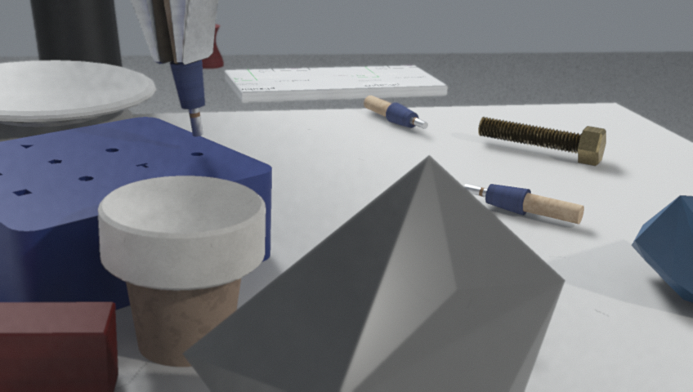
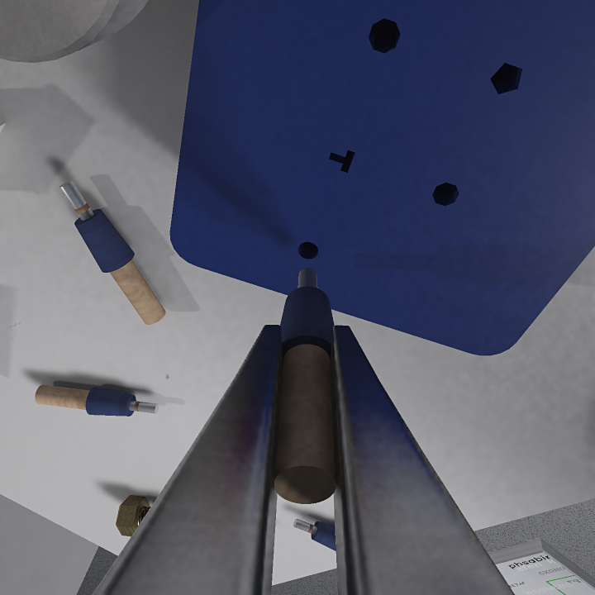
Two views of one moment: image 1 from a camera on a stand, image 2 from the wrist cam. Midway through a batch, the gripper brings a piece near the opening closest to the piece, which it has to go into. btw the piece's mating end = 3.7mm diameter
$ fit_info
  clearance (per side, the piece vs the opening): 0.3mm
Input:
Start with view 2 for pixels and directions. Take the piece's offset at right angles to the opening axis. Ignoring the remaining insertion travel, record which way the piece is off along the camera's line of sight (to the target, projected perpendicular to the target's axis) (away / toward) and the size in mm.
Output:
Away, 1 mm
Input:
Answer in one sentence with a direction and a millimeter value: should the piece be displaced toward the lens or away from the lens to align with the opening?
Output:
It should be displaced 1 mm toward the lens.
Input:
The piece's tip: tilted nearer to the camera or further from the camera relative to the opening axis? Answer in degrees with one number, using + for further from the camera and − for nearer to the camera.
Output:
6
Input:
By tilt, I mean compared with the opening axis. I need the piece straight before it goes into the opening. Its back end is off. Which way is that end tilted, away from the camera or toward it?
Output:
Toward the camera.
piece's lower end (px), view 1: (198, 135)
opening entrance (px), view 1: (197, 154)
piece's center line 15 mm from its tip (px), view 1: (190, 91)
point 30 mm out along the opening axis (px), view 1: (196, 66)
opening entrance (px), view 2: (308, 250)
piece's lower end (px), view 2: (307, 275)
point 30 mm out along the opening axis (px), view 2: (281, 354)
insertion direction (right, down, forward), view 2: [0.15, -0.62, 0.77]
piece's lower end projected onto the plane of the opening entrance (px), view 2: (312, 257)
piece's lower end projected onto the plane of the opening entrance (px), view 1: (198, 152)
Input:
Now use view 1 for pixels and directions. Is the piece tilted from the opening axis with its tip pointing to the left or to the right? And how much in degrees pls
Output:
9° right
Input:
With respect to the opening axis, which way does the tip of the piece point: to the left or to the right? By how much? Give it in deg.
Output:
9° right
